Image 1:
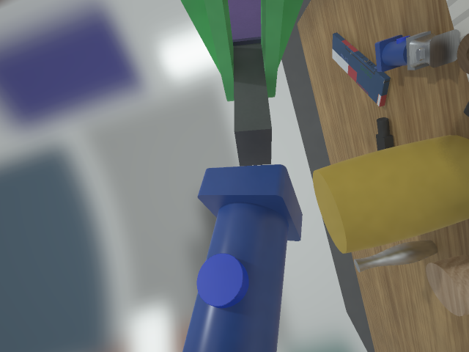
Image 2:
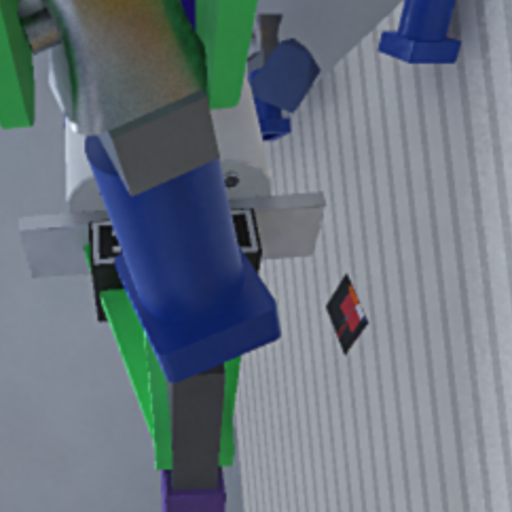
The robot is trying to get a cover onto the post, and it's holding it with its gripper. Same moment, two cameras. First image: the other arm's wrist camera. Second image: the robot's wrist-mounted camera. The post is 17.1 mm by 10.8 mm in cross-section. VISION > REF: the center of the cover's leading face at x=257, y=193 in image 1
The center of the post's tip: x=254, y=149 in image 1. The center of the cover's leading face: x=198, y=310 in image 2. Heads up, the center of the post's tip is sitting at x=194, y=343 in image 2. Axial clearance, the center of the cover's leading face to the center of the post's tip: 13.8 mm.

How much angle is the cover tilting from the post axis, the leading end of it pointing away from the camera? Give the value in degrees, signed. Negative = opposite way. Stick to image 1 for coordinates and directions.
-1
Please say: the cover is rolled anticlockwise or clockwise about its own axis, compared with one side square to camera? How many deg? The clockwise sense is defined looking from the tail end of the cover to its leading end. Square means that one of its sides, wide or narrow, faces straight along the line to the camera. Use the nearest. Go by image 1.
21° anticlockwise
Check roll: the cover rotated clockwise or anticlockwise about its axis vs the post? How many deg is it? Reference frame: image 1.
15° anticlockwise
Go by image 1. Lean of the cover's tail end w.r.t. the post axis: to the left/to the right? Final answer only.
left
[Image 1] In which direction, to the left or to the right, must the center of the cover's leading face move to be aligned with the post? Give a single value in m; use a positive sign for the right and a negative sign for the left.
0.000
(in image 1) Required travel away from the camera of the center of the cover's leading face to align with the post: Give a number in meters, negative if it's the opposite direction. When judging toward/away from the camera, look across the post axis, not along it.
-0.004
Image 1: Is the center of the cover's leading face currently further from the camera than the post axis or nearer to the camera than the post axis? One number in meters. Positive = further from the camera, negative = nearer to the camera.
0.004
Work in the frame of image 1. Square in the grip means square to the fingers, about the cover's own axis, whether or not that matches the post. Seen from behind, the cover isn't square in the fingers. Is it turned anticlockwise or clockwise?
anticlockwise
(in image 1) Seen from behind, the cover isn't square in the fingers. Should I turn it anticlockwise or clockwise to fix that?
clockwise
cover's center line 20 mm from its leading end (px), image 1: x=245, y=261
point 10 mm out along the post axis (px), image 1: x=256, y=175
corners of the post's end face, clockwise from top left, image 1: x=234, y=131, x=271, y=128, x=271, y=164, x=239, y=166
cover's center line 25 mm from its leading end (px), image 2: x=169, y=213
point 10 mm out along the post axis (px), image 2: x=195, y=310
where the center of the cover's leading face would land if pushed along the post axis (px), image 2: x=197, y=357
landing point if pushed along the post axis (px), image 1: x=255, y=156
